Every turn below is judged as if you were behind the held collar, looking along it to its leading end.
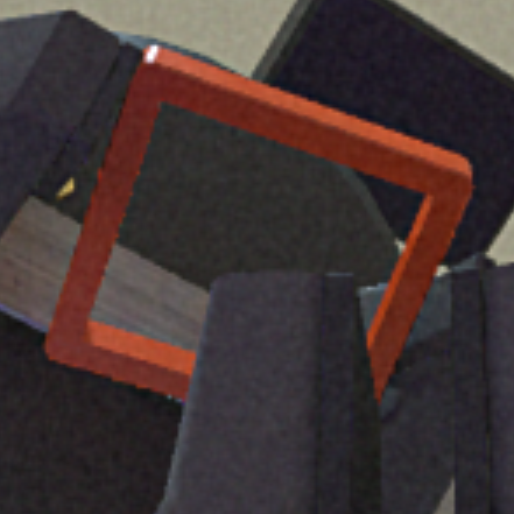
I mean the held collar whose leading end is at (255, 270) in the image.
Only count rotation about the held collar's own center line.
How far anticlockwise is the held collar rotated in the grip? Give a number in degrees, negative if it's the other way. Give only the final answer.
-13
